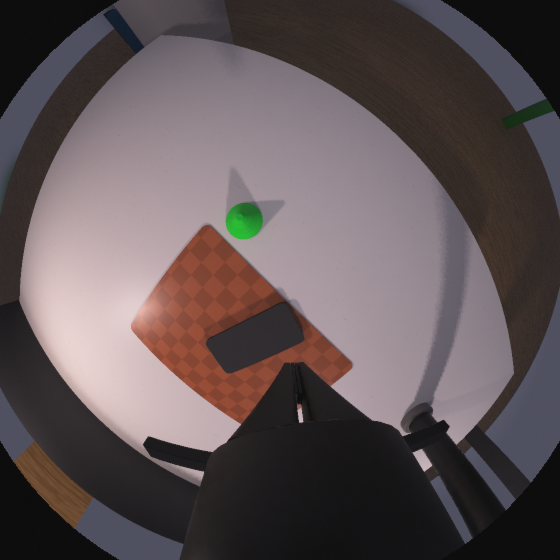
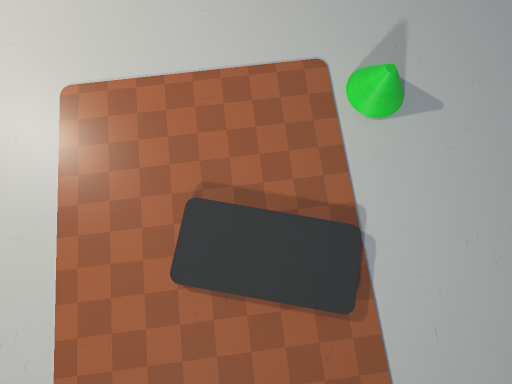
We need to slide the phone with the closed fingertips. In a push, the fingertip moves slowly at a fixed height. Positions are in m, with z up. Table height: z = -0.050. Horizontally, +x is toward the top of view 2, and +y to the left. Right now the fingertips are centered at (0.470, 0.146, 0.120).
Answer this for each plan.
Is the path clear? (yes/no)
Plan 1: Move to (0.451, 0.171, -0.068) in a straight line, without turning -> no
